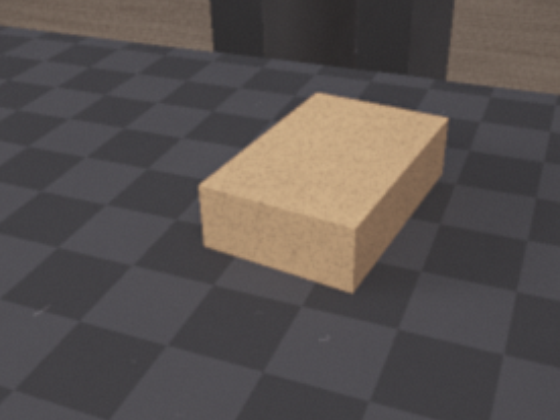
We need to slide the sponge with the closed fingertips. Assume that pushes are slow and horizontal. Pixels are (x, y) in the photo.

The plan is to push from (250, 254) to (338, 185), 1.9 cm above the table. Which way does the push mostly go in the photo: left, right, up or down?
right

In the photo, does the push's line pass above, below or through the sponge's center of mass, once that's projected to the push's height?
Below it

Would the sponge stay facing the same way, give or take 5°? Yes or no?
No
